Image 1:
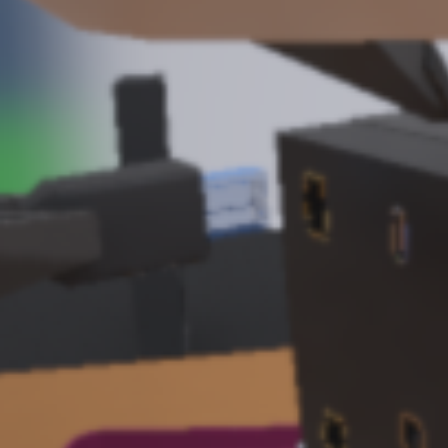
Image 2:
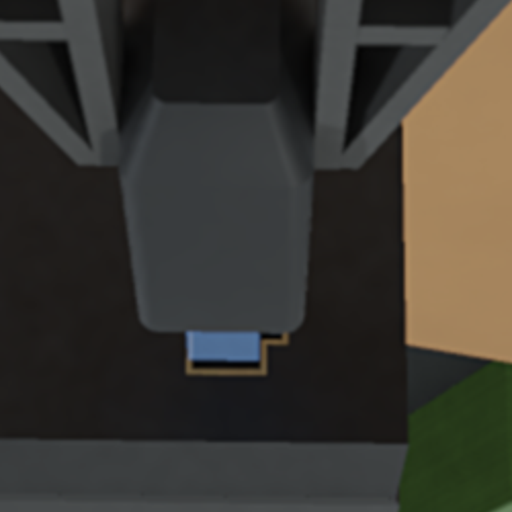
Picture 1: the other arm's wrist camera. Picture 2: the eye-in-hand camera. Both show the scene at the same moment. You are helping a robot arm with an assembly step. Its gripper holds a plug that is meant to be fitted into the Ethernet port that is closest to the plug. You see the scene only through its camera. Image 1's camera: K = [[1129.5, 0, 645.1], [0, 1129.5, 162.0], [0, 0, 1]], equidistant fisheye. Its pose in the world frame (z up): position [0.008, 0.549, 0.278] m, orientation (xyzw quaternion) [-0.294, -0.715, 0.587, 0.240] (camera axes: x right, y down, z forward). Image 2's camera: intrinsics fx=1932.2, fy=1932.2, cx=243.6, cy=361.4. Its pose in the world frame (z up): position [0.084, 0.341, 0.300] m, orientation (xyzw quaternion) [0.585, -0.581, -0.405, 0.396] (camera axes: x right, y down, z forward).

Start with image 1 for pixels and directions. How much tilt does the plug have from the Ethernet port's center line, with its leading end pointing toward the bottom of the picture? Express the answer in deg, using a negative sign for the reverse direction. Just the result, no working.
0
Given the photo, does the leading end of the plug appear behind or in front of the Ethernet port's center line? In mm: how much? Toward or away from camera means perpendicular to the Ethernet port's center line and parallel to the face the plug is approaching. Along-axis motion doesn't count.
in front, 1.0 mm
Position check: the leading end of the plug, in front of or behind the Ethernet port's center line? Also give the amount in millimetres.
in front, 1.0 mm
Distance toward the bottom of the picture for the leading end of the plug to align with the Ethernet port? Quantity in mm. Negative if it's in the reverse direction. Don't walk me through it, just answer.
+3.9
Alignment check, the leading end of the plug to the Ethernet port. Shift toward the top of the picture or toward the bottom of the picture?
down
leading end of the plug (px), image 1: [262, 196]
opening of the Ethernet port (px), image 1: [316, 206]
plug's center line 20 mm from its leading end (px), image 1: [170, 212]
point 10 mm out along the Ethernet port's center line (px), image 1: [274, 213]
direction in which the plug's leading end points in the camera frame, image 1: [0.71, -0.14, 0.69]
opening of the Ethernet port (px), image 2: [227, 314]
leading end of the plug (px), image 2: [225, 303]
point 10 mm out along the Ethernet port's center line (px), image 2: [226, 275]
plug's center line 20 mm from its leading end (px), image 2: [222, 213]
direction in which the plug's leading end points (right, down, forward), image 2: [0.00, 0.36, 0.93]
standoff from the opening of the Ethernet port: 12.4 mm
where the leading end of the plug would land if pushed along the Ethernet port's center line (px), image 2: [226, 351]
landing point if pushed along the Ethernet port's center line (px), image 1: [315, 187]
